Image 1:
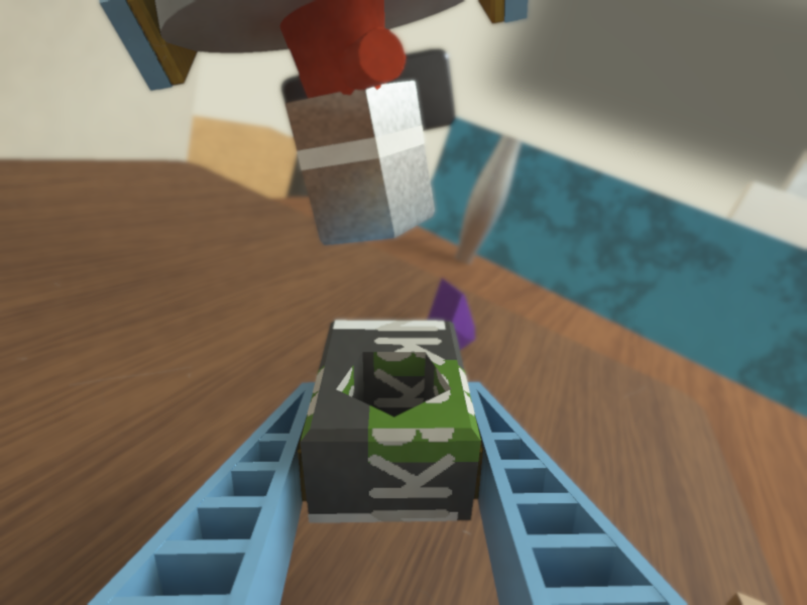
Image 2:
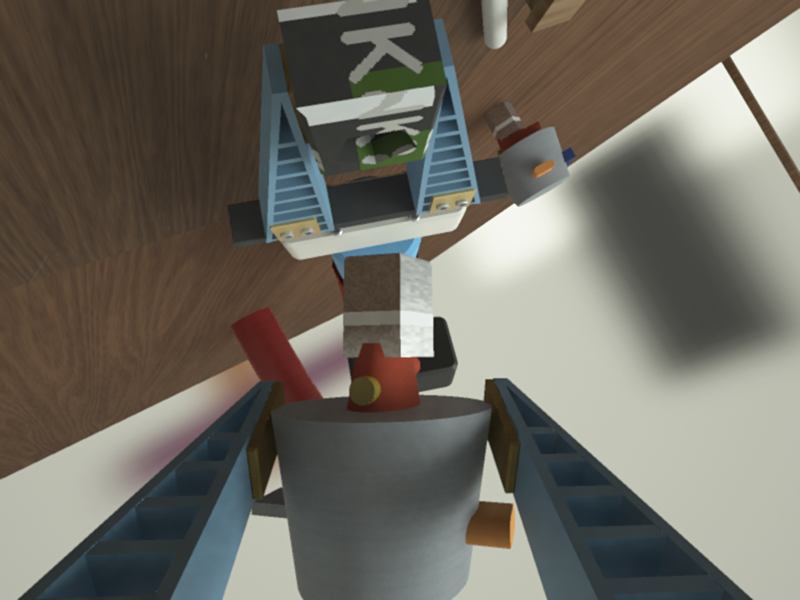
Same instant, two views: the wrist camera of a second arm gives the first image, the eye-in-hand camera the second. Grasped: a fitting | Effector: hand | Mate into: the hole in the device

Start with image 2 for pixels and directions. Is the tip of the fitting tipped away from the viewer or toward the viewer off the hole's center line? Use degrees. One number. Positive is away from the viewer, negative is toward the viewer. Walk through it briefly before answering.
If it were straight, the fitting would be seen about 83° from end-on
It's seen about 79° from end-on
Its back end leans 83 - 79 = 4° toward the viewer, so its tip points away from the viewer
=> +4
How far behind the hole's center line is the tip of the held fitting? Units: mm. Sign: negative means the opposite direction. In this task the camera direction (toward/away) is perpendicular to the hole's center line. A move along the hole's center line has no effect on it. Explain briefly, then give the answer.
Image 2: tip at [385, 261], hole at [376, 148]
Image 1: tip at [374, 227], hole at [394, 378]
Let g be the gap along the axis, d the offset away from image 2's camera, and s the offset to the right in image 2
s ≈ -3.4 mm
In image 2 it looks 25.7 mm out along the axis: 0.94 g + 0.35 d + 0.01 s = 25.7
In image 1 it looks 26.9 mm out along the axis: 0.81 g - 0.59 d + 0.04 s = 26.9
Solving: g = 29.4 mm, d = -5.5 mm
=> -5.5
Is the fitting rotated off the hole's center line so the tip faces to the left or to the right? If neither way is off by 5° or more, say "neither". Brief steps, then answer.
Tip at [385, 261]
50 mm back along its center line: [385, 479]
If it were straight, that would be at [427, 469]
The difference has a component of 41.7 px to the left
At about 4.34 px/mm, that's 41.7 / 4.34 = 9.6 mm
Its back end leans asin(9.6 / 50) = 11° that way, so its tip points to the right
=> right
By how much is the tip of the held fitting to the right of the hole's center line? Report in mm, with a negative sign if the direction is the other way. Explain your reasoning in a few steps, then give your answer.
Tip at [385, 261], hole at [376, 148]
Gap along the axis ≈ 29.4 mm
Pushed straight in, it lands at [361, 143]
Its miss has a component of 13.7 px to the left
Scale that way ≈ 4.03 px/mm
Offset = 13.7 / 4.03 = 3.4 mm
=> -3.4
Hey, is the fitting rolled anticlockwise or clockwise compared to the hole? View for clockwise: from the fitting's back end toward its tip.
anticlockwise
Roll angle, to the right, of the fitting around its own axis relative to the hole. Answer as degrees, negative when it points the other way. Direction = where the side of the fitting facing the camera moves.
-20
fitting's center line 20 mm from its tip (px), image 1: [350, 110]
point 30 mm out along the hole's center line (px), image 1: [395, 234]
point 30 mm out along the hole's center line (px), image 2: [399, 263]
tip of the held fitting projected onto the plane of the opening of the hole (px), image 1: [376, 362]
